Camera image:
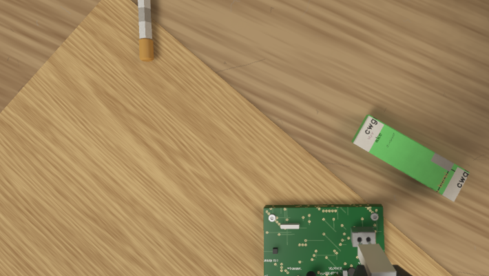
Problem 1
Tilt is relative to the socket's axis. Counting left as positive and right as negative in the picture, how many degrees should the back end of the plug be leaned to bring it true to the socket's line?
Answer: 5°
